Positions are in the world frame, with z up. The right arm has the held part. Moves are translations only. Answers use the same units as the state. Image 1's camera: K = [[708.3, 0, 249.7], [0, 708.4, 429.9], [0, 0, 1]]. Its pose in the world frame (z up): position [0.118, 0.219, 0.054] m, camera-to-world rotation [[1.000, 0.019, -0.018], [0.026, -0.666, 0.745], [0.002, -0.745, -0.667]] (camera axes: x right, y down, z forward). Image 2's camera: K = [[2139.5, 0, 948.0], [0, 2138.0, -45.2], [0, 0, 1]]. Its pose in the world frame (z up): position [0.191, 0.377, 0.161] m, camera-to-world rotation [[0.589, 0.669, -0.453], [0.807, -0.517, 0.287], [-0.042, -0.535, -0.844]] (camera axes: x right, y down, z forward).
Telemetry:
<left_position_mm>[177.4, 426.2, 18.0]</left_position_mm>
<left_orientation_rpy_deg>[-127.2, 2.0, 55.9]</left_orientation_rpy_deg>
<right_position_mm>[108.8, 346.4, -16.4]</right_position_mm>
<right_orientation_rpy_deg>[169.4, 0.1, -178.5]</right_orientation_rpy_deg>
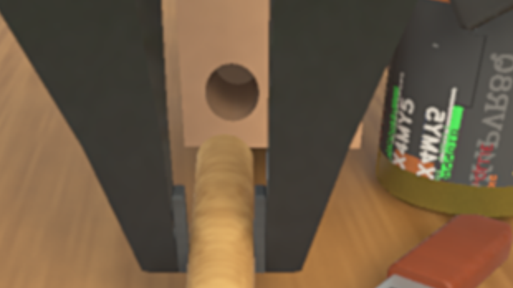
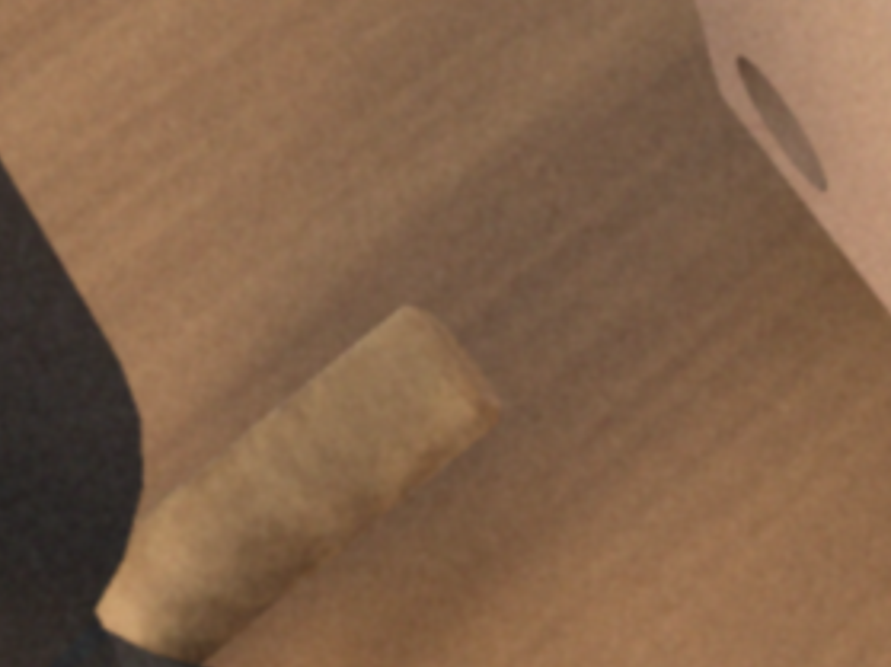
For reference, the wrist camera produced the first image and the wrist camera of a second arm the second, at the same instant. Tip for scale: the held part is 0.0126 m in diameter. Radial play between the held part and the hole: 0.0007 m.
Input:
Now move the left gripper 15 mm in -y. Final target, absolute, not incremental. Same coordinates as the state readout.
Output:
[177.4, 411.2, 18.0]
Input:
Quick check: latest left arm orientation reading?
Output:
[-127.2, 2.0, 55.9]
